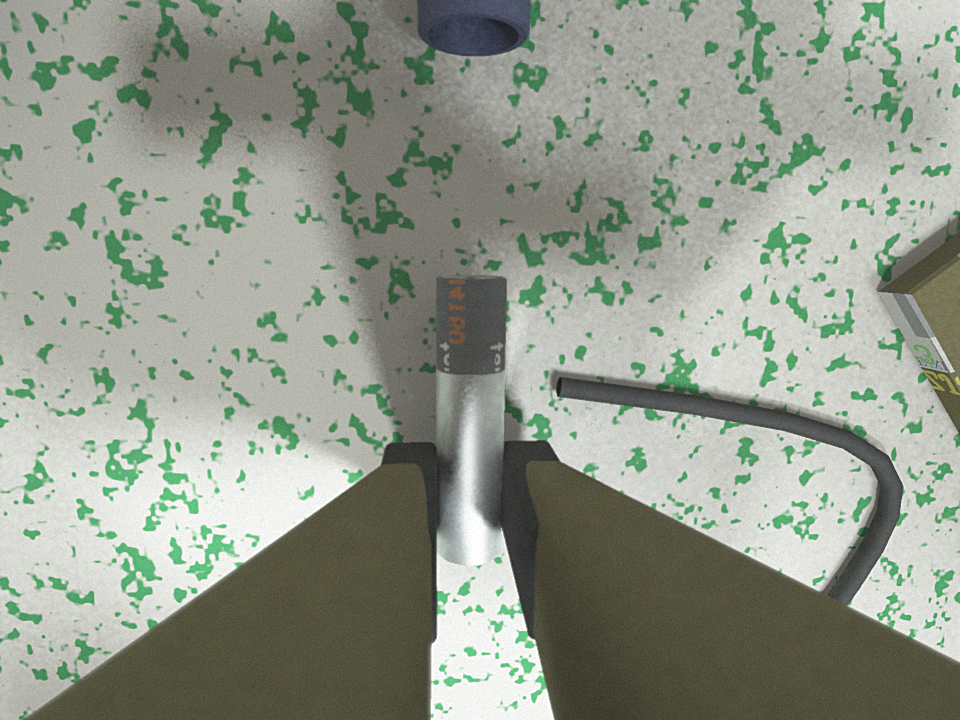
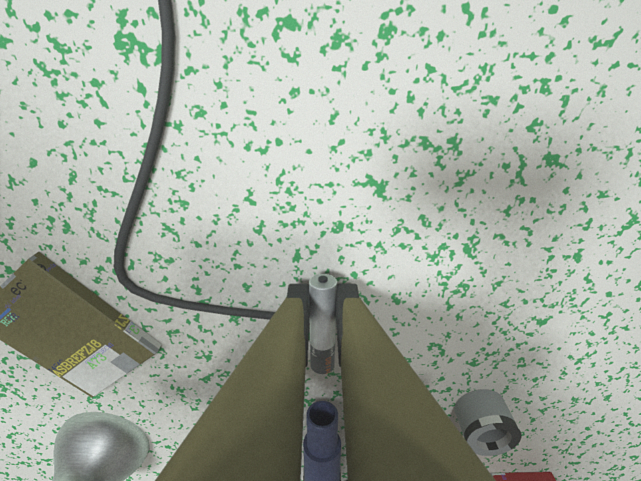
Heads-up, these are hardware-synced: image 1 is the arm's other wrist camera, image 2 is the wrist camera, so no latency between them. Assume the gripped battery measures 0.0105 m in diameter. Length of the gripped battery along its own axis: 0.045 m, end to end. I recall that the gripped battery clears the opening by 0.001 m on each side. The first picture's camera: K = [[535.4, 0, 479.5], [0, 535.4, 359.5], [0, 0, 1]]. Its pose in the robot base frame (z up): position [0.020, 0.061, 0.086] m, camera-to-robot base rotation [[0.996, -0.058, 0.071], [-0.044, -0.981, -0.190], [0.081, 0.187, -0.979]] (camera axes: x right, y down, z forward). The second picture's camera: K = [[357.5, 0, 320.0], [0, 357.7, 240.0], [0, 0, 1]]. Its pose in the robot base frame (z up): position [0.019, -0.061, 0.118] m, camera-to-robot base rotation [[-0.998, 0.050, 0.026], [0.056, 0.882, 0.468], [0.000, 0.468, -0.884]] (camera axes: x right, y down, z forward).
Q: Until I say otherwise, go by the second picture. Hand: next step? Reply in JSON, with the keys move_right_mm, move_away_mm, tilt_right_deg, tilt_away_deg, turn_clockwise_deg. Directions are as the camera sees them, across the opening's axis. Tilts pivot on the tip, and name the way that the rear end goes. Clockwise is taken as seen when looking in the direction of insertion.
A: {"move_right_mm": 0.0, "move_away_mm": 0.1, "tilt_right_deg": 0, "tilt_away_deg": 0, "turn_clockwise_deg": 0}
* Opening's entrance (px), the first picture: [473, 37]
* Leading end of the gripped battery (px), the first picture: [471, 275]
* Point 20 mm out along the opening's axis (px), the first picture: [472, 189]
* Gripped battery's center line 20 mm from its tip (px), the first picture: [470, 407]
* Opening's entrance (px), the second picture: [322, 413]
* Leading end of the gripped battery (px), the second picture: [322, 365]
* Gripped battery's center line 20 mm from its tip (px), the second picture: [322, 329]
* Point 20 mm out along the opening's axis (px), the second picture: [322, 384]
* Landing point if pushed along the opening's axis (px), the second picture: [322, 414]
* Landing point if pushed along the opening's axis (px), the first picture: [473, 36]
